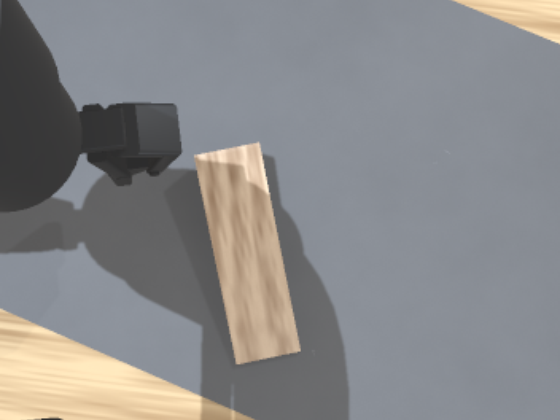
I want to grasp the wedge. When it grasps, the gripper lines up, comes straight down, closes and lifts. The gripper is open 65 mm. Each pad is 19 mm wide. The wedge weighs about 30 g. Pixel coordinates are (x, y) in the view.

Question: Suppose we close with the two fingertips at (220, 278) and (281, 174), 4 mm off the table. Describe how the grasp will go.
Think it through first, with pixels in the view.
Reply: Way in: a finger hits the wedge at (218, 277).
Answer: A finger hits the wedge on the way in.
